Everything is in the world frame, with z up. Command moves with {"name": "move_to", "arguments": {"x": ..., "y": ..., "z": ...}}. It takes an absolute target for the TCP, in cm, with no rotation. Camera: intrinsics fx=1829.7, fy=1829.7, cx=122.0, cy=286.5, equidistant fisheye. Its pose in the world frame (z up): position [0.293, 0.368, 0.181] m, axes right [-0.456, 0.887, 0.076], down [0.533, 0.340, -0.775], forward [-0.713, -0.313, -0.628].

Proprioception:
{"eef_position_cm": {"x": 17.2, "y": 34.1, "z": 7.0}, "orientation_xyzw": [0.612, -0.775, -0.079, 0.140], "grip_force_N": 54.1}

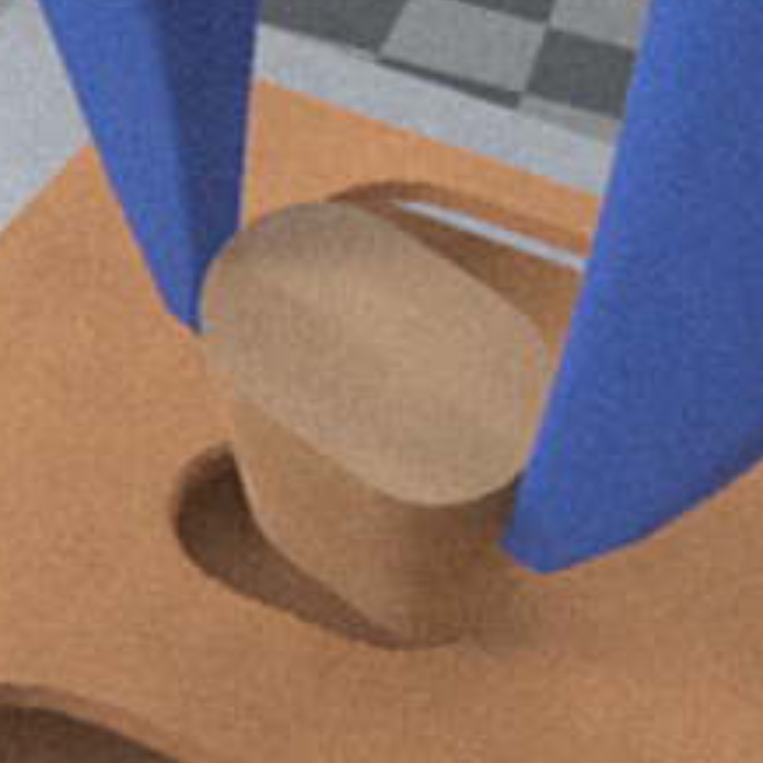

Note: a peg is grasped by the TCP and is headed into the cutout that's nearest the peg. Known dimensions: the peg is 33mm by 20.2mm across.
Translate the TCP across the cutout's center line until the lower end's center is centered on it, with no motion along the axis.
{"name": "move_to", "arguments": {"x": 17.2, "y": 33.6, "z": 7.0}}

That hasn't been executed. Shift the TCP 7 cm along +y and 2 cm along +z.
{"name": "move_to", "arguments": {"x": 17.2, "y": 41.1, "z": 9.0}}
